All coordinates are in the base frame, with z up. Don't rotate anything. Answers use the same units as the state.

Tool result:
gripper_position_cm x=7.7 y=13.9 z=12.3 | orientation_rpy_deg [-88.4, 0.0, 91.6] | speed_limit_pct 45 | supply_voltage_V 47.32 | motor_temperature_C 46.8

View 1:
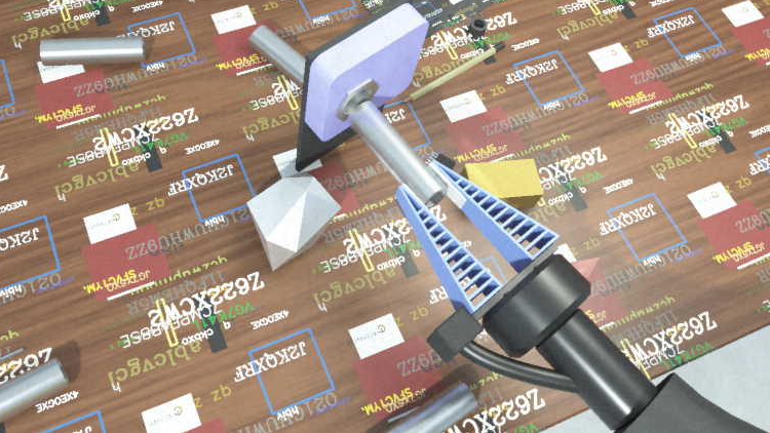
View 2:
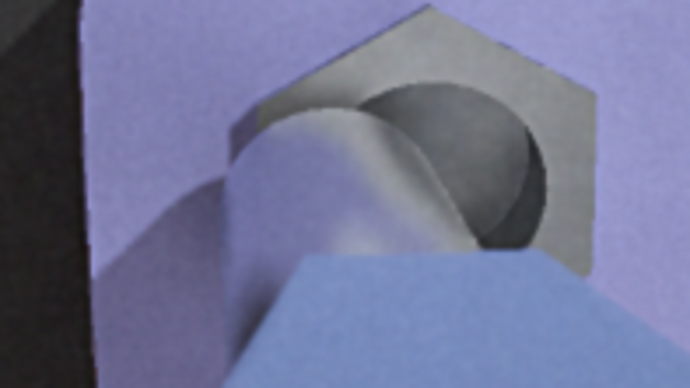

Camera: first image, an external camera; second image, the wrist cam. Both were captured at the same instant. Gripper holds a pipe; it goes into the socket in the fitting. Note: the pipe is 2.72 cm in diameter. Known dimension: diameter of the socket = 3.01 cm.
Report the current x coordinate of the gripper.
7.7 cm
